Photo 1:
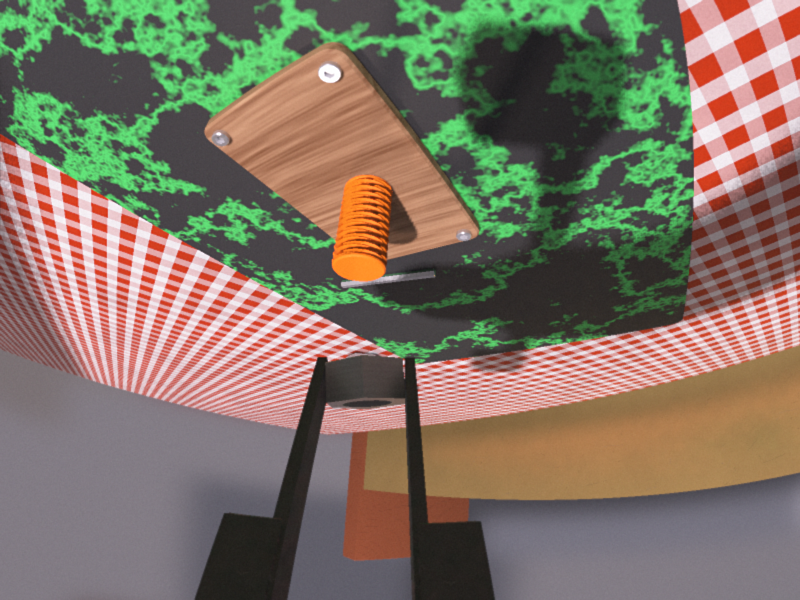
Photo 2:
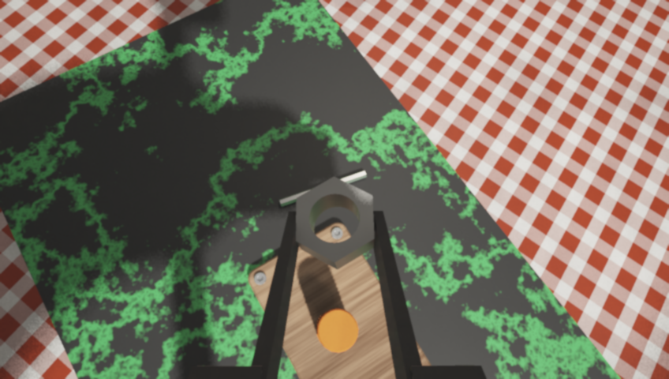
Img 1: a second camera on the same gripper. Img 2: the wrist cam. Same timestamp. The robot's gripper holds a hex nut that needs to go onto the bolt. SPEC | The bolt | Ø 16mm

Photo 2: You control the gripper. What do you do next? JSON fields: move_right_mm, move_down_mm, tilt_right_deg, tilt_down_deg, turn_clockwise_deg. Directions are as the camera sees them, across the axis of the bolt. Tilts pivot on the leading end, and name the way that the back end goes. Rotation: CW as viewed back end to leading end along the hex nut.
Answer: {"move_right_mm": 1.4, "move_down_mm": 35.1, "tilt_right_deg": 8, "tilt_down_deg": 3, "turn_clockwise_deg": 0}
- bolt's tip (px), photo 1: [358, 269]
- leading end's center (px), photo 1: [365, 364]
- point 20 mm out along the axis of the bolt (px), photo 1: [351, 335]
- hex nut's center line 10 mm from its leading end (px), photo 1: [366, 393]
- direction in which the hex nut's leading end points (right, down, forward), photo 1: [-0.07, -0.93, 0.36]
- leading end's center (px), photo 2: [337, 228]
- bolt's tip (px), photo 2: [337, 330]
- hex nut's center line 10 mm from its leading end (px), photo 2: [335, 220]
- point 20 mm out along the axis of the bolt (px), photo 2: [342, 332]
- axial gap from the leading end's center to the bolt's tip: 18 mm
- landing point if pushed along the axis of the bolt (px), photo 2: [334, 238]
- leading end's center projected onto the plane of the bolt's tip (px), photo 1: [369, 317]

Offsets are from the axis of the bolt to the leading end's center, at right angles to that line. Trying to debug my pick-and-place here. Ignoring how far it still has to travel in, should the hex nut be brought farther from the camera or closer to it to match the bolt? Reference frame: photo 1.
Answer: Closer
